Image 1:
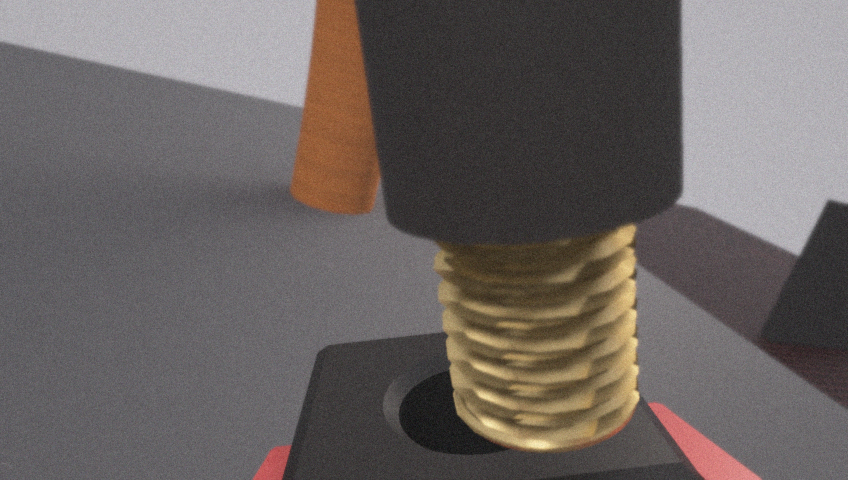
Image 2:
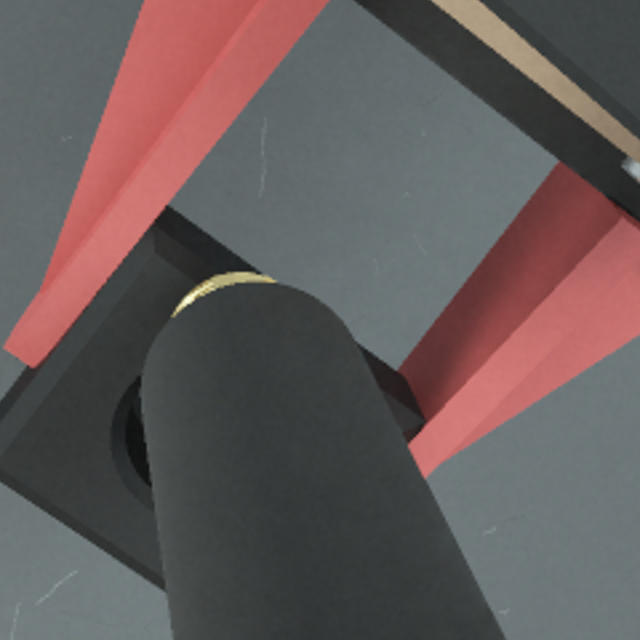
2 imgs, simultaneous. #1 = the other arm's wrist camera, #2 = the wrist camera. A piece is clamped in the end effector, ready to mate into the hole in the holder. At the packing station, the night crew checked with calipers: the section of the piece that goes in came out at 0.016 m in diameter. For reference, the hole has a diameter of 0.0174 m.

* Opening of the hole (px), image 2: (200, 438)
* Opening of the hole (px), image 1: (472, 394)
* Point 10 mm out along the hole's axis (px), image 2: (201, 469)

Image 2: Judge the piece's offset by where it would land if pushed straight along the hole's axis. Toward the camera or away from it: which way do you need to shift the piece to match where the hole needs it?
Away
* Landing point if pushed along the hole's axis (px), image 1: (546, 470)
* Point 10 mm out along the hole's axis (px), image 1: (465, 314)
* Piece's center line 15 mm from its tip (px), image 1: (530, 233)
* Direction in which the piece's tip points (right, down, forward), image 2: [-0.13, -0.18, 0.97]
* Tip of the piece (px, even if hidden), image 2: (238, 340)
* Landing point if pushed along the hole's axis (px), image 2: (236, 321)

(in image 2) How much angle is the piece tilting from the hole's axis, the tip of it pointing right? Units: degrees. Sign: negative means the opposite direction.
-3

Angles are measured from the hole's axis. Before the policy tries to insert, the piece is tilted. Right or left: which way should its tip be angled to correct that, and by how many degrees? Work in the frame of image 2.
Right, 3 degrees
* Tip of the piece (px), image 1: (543, 394)
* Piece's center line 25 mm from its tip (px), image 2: (261, 413)
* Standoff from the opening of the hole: 8.0 mm
